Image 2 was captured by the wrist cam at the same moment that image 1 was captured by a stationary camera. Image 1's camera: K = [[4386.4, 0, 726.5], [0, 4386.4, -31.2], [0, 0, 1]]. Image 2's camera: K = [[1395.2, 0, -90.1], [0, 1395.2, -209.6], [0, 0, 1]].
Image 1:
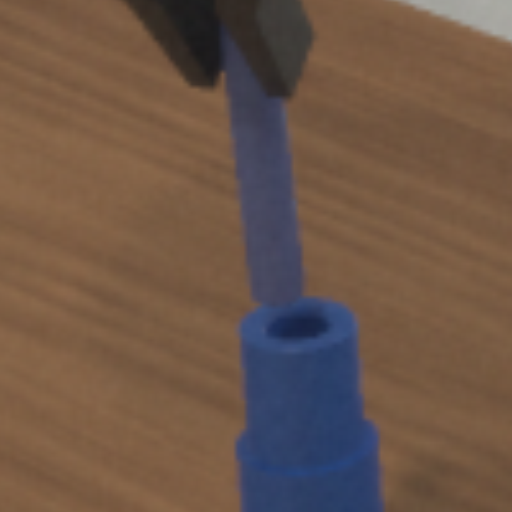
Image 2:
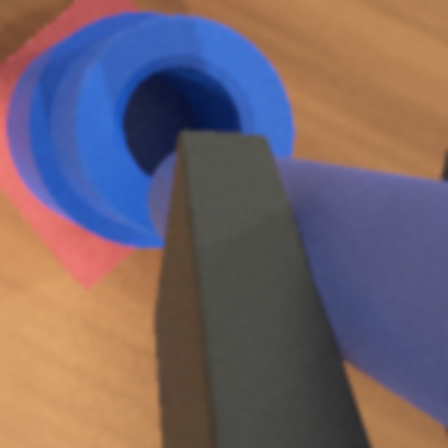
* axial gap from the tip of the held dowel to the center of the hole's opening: 7.5 mm
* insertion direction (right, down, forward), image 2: [0.00, 0.24, 0.97]
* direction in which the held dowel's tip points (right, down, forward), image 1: [0.06, 0.92, 0.39]

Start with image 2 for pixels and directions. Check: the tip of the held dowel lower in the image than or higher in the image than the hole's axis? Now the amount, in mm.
lower, 5.6 mm

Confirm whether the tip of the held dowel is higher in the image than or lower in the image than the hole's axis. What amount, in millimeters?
lower, 5.6 mm
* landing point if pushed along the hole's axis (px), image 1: (282, 338)
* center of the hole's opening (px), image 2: (184, 126)
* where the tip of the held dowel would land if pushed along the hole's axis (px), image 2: (184, 197)

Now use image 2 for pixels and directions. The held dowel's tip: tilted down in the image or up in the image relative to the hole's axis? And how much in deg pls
up, 1°

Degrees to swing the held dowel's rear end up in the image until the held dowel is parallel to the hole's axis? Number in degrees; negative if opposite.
1

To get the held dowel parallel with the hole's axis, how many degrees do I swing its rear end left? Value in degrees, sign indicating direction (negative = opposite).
-2
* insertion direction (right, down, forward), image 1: [0.03, 0.92, 0.38]
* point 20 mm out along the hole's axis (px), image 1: (288, 205)
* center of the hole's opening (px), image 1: (297, 322)
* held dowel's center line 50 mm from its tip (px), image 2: (415, 283)
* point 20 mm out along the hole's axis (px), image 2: (239, 125)
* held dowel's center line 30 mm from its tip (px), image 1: (257, 116)
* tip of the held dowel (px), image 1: (278, 294)
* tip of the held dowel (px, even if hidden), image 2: (202, 202)

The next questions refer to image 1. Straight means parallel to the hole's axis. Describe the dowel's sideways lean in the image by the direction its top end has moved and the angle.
Left, 2°

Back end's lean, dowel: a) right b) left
b

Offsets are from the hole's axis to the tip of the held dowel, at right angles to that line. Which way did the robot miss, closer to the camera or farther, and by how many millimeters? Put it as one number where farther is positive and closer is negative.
-5.0 mm

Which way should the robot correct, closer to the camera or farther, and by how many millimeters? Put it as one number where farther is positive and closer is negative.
+5.0 mm

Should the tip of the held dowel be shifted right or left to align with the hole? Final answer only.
right

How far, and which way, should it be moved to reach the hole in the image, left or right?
2.6 mm right
